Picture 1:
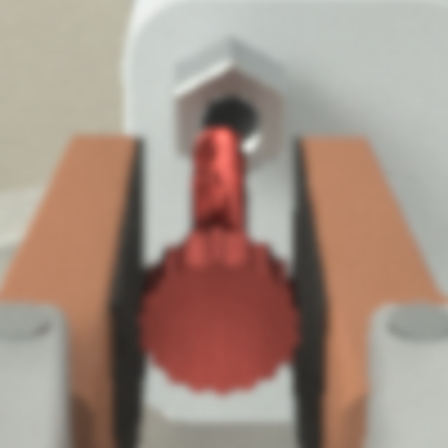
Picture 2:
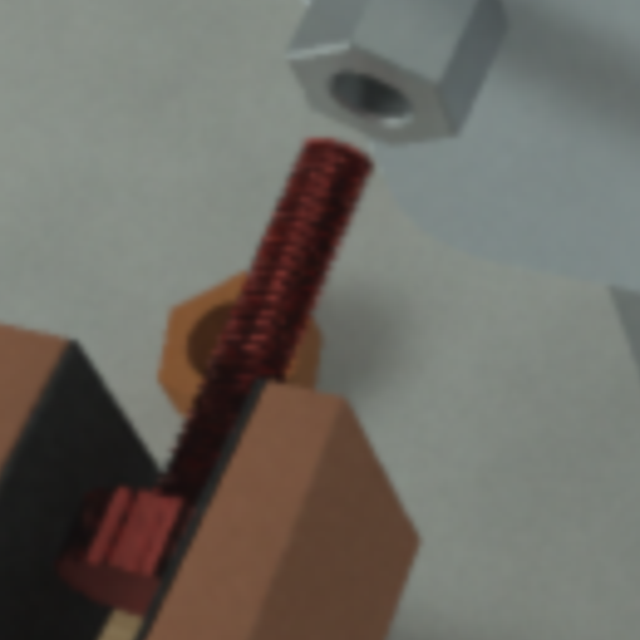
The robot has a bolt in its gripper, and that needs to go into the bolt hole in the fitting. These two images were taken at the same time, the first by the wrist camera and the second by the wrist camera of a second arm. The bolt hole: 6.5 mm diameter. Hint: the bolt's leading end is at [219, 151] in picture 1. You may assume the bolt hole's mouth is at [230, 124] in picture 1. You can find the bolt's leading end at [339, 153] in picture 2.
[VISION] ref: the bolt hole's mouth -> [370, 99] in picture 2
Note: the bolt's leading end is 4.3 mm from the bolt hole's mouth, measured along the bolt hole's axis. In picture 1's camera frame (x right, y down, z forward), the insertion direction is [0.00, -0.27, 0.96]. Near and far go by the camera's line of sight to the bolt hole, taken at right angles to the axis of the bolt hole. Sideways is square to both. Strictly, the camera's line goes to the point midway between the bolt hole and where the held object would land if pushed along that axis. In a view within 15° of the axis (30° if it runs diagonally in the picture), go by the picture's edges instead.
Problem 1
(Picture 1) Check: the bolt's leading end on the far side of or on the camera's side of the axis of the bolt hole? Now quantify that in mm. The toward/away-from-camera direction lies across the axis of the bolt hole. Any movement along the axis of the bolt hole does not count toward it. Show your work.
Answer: Picture 1: leading end at [219, 151], bolt hole at [230, 124]
Picture 2: leading end at [339, 153], bolt hole at [370, 99]
Let g be the gap along the axis, d the offset away from picture 1's camera, and s the offset to the right in picture 1
s ≈ -1.3 mm
In picture 1 it looks 3.0 mm out along the axis: 0.32 g + 0.95 d + 0.01 s = 3.0
In picture 2 it looks 4.8 mm out along the axis: 0.9 g + 0.39 d - 0.2 s = 4.8
Solving: g = 4.3 mm, d = 1.7 mm
Answer: far side, 1.7 mm
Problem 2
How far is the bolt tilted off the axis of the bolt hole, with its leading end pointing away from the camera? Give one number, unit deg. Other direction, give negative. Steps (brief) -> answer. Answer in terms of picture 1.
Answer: If it were straight, the bolt would be seen about 20° from end-on
It's seen about 26° from end-on
Its rear end leans 26 - 20 = 6° away from the camera, so its leading end points towards the camera
Answer: -6
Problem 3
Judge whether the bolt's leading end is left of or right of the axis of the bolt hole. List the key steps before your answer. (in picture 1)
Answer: Leading end at [219, 151], bolt hole at [230, 124]
Gap along the axis ≈ 4.3 mm
Pushed straight in, it lands at [219, 139]
Its miss has a component of 11.3 px left
Scale that way ≈ 8.8 px/mm
Offset = 11.3 / 8.8 = 1.3 mm
Answer: left
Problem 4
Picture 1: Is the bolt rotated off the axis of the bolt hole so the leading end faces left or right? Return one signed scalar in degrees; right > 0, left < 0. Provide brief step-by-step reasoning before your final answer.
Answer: Leading end at [219, 151]
30 mm back along its center line: [219, 293]
If it were straight, that would be at [218, 264]
The difference has a component of 0.1 px right
At about 10.99 px/mm, that's 0.1 / 10.99 = 0.0 mm
Its rear end leans asin(0.0 / 30) = 0° that way
Answer: 0
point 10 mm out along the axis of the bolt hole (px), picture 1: [231, 154]
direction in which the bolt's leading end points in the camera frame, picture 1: [0.00, -0.36, 0.93]
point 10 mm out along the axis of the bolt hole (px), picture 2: [318, 207]
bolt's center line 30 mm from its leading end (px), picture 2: [185, 518]
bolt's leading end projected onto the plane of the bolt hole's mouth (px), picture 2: [361, 108]
